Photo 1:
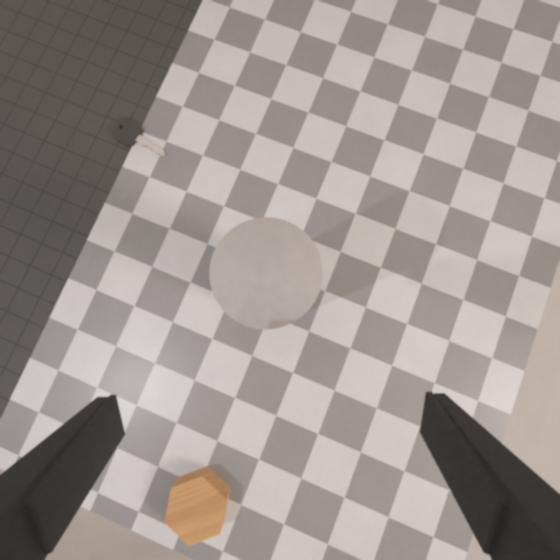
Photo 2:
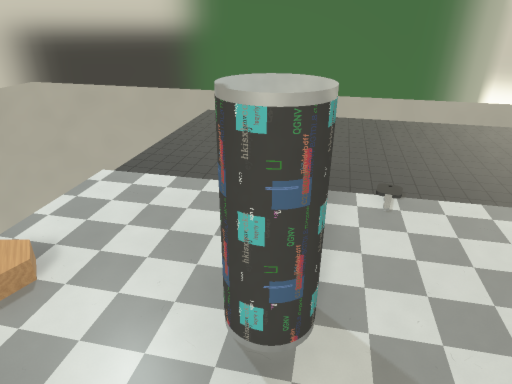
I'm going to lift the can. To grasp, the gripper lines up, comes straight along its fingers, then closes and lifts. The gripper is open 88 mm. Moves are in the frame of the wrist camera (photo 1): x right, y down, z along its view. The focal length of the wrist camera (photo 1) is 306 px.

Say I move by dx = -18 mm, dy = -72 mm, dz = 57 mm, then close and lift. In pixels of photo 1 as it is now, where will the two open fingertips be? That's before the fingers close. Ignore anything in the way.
[146, 213] and [328, 209]

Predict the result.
A finger catches its edge, and pushes it aside.

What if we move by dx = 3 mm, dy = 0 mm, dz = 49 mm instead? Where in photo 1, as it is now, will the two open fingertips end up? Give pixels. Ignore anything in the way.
[184, 367] and [379, 365]

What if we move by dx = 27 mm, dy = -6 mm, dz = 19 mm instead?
[225, 373] and [474, 370]
